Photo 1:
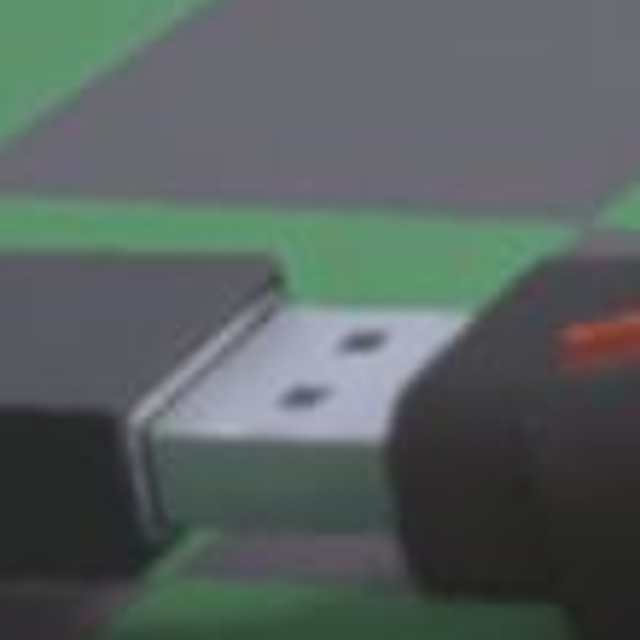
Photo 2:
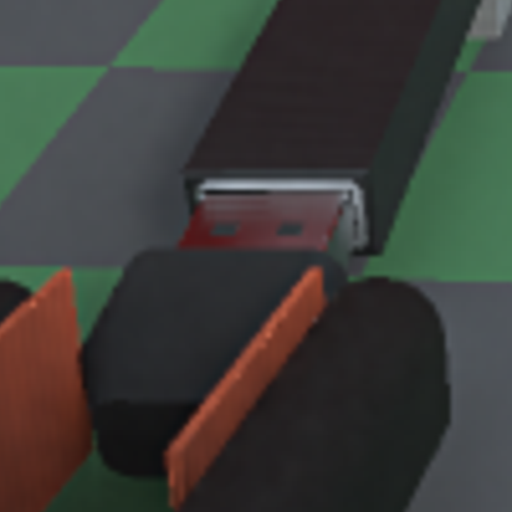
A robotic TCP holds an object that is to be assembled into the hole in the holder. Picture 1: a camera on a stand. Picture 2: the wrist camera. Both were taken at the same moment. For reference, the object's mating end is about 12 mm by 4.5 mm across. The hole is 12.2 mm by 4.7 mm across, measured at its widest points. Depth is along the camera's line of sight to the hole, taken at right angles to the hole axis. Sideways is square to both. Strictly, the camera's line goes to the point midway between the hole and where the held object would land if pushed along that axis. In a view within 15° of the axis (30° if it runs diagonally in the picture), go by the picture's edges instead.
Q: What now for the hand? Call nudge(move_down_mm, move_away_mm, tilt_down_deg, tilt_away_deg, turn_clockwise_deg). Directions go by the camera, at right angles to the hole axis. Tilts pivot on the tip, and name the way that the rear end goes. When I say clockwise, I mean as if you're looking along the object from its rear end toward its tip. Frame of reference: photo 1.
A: nudge(0.0, 0.0, 0, 0, 0)

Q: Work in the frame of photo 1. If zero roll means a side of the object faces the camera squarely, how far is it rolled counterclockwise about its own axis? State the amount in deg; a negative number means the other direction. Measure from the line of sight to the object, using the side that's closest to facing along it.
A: 25.8
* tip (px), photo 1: (220, 416)
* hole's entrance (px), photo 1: (216, 416)
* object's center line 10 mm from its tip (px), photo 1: (437, 422)
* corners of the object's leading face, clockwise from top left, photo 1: (140, 428), (278, 305), (296, 404), (159, 530)
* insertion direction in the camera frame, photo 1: [-0.96, 0.01, 0.30]
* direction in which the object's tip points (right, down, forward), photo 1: [-0.95, 0.01, 0.30]
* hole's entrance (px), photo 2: (280, 215)
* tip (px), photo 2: (280, 216)
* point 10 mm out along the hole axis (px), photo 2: (249, 283)
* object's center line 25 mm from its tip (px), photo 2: (195, 398)
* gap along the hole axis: 0.2 mm
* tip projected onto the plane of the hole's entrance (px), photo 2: (280, 215)
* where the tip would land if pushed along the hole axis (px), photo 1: (216, 416)
